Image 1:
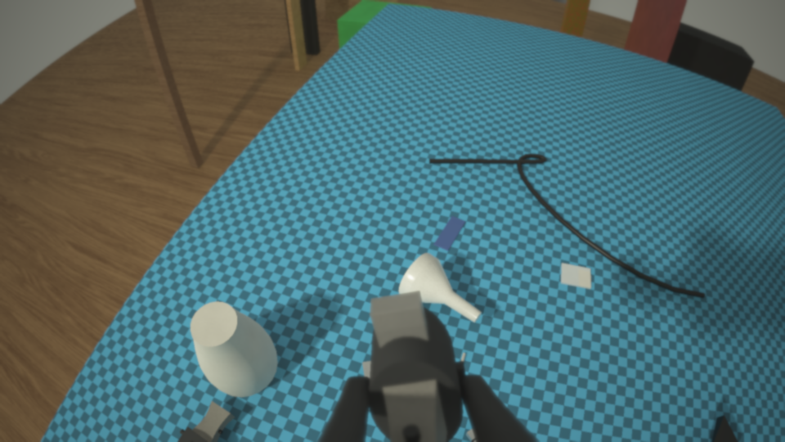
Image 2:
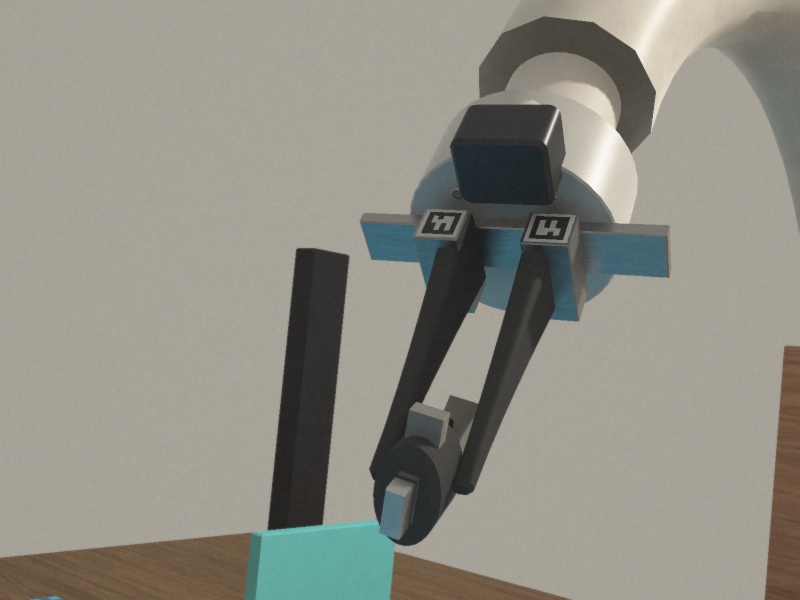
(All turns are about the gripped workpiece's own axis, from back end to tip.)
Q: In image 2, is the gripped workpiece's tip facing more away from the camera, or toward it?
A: Toward

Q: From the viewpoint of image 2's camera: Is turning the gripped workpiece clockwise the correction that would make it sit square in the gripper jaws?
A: No
